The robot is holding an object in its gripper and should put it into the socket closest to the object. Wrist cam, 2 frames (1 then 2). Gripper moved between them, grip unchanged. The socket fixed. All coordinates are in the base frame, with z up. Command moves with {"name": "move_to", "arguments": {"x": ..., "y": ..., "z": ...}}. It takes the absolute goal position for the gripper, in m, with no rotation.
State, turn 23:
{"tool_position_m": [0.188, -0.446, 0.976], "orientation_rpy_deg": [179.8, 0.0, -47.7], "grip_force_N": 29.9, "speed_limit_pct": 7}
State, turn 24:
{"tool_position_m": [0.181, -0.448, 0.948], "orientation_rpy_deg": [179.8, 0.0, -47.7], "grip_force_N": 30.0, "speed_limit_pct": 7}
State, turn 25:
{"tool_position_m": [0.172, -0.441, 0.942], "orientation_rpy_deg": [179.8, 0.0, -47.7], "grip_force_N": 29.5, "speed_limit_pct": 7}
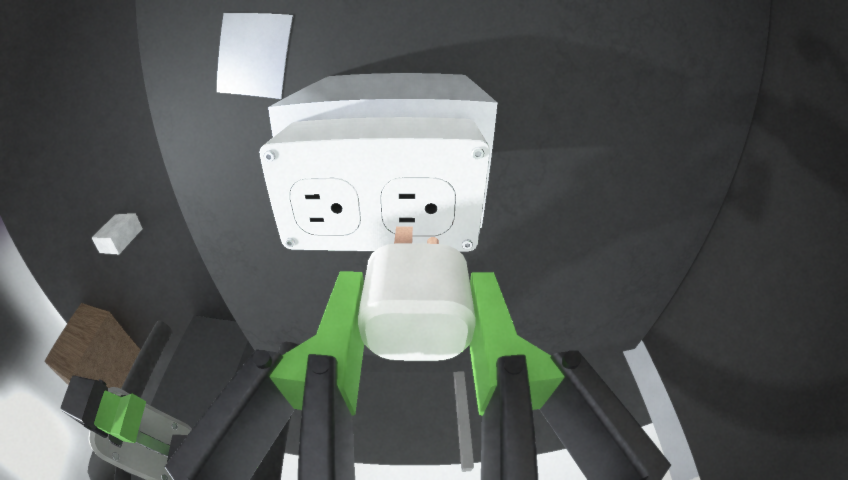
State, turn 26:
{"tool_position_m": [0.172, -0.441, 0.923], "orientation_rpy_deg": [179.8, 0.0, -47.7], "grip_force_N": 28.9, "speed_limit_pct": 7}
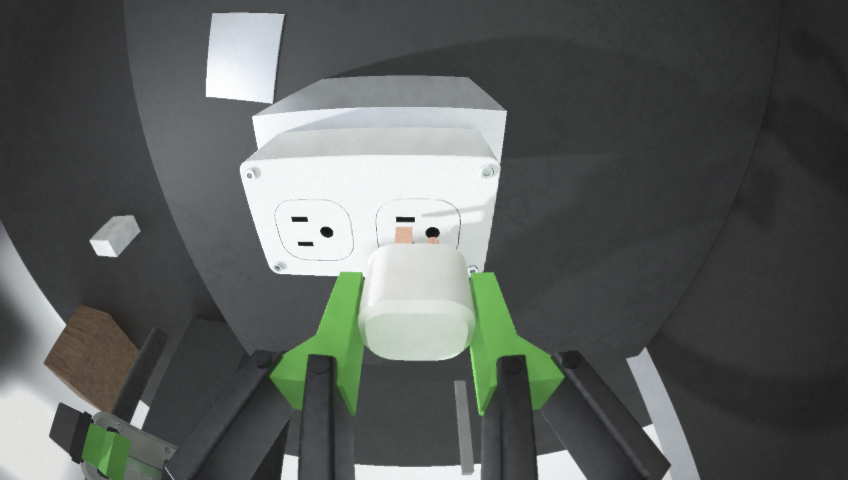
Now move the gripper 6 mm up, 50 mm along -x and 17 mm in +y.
{"name": "move_to", "arguments": {"x": 0.122, "y": -0.424, "z": 0.929}}

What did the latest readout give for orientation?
[179.8, 0.0, -47.7]
